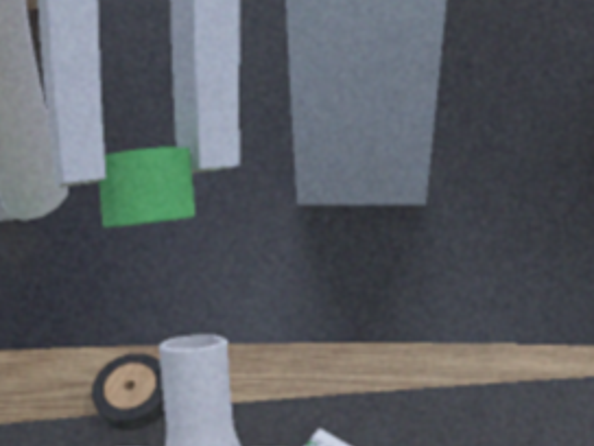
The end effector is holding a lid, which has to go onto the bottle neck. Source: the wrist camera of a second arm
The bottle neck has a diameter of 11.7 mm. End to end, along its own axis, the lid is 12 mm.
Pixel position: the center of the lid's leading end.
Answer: (149, 221)
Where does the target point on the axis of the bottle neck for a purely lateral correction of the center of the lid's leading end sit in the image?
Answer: (185, 219)
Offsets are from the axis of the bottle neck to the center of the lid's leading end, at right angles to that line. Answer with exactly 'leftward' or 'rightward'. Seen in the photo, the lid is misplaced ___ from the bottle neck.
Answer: leftward
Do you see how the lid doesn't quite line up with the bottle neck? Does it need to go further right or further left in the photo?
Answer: It needs to go further right.
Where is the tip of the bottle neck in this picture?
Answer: (192, 342)
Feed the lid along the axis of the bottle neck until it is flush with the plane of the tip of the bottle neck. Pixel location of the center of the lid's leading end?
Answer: (157, 343)
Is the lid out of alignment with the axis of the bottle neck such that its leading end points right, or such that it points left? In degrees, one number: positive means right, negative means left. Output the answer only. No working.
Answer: 2.0
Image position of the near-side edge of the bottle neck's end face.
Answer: (194, 350)
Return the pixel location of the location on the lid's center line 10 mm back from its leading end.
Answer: (144, 163)
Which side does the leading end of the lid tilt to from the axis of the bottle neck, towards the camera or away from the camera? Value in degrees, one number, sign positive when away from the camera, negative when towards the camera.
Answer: -0.9
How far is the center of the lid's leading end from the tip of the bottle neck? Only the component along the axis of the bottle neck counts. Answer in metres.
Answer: 0.0212 m
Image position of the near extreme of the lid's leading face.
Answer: (147, 222)
